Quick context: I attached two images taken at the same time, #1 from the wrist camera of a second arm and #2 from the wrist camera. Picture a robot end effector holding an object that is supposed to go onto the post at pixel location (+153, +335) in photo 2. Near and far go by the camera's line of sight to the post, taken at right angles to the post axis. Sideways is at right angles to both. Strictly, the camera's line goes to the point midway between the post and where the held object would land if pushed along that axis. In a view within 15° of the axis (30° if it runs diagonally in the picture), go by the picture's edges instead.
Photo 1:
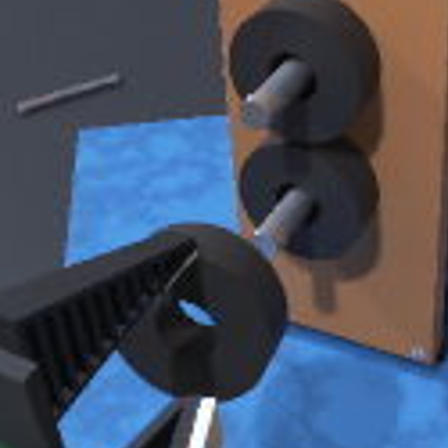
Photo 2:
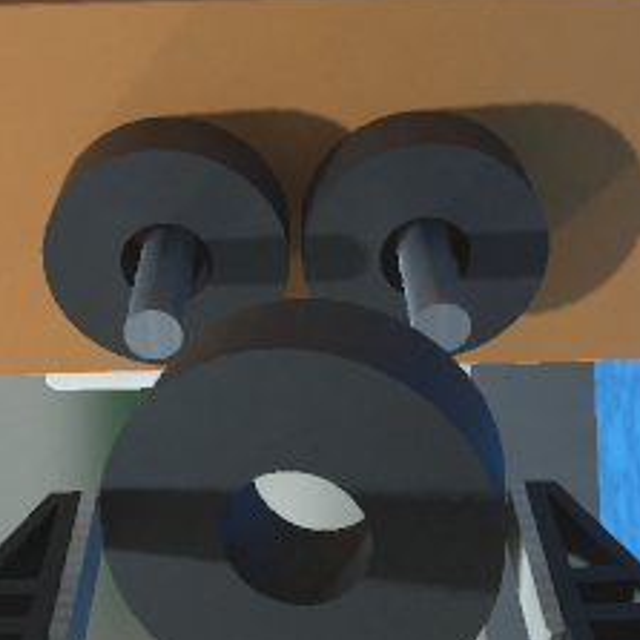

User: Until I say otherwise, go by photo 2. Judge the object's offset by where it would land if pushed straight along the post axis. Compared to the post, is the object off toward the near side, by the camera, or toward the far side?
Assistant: Toward the near side, 15.1 mm.
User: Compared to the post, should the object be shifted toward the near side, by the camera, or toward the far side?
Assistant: Toward the far side, 15.1 mm.
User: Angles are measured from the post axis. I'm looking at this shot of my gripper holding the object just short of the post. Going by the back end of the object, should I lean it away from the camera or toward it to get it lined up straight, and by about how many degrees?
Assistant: Away from the camera, 10°
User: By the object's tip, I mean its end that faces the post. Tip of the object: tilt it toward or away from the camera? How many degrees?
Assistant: Toward, 10°
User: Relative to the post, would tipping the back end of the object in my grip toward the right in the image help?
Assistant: Yes
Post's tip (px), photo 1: (253,116)
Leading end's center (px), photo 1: (207,298)
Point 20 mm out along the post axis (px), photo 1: (222,148)
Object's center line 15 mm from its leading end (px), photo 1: (189,325)
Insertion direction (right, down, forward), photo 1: [0.34, -0.55, 0.76]
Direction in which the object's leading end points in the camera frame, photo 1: [0.14, -0.43, 0.89]
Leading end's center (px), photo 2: (318,470)
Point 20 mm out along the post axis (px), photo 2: (141,398)
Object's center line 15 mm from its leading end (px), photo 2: (299,527)
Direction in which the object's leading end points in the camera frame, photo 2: [0.18, -0.33, 0.93]
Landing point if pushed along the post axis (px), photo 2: (310,276)
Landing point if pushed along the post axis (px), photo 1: (289,199)
